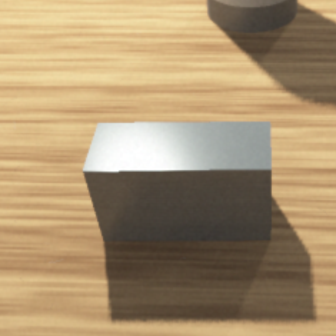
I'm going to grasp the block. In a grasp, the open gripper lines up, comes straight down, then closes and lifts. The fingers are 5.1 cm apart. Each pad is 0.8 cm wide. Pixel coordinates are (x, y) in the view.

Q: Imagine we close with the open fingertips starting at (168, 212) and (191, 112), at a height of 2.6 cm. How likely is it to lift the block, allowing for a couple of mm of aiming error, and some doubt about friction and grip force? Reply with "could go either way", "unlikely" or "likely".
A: likely
